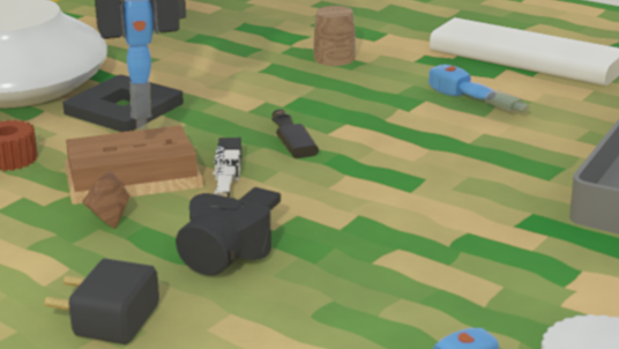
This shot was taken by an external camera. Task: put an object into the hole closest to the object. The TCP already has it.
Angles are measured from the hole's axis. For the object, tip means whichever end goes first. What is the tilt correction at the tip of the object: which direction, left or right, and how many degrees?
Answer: Right, 3°

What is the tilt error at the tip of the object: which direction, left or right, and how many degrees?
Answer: Left, 3°

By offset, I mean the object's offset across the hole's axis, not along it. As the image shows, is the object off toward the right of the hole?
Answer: Yes

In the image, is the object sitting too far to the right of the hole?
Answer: Yes

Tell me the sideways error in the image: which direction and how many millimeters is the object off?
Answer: Right, 2 mm

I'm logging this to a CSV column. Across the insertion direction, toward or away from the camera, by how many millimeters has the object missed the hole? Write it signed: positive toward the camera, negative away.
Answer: 3
